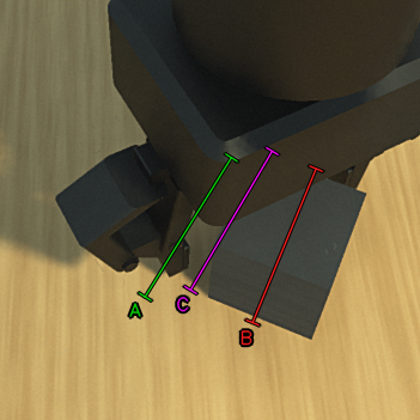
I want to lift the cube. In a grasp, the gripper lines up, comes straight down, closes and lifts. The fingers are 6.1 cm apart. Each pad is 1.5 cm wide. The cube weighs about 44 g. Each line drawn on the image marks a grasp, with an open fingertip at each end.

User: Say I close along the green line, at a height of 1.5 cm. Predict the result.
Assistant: The fingers miss it, and close on air.
